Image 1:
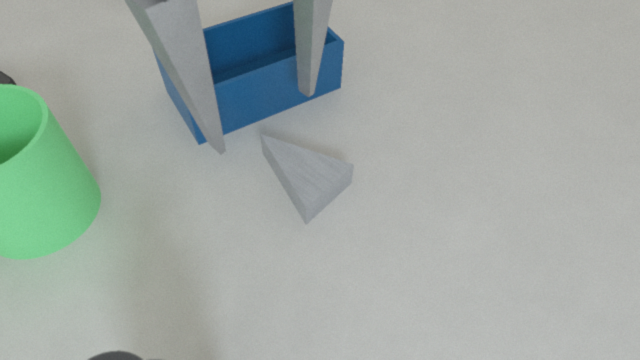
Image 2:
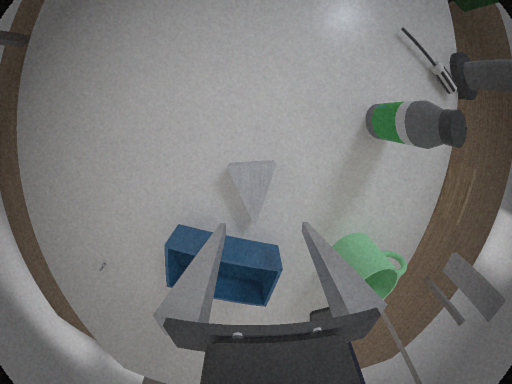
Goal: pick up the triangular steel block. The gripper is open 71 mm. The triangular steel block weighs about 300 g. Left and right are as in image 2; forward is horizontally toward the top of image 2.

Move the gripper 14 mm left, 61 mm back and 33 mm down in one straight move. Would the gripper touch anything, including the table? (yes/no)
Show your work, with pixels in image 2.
Path of the gripper's tip: (264, 227) to (250, 256)
Height above the table: 56 mm to 23 mm
After 43 mm, a finger hits the tray at (216, 258).
Answer: yes
